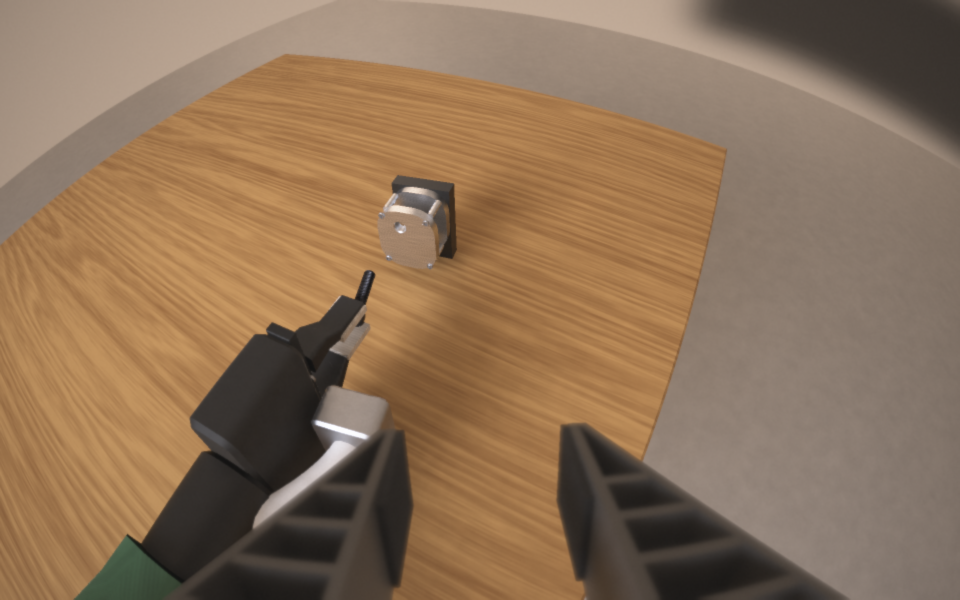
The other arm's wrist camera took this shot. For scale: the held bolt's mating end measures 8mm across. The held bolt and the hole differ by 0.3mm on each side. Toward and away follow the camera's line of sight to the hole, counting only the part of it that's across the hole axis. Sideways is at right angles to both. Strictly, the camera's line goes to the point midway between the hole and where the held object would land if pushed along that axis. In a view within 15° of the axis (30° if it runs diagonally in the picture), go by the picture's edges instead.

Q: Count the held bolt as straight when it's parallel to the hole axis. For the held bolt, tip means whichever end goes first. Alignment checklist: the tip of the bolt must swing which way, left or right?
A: right
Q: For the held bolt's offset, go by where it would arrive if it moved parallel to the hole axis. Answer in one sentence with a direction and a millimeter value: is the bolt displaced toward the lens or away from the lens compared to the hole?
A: It is displaced 2.8 mm toward the lens.
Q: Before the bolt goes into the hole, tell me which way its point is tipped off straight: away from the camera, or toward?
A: Away
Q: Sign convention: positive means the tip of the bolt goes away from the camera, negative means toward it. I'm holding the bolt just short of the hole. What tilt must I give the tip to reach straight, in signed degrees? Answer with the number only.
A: -7
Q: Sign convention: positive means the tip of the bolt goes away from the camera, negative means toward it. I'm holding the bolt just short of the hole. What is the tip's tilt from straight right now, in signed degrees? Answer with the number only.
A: 7
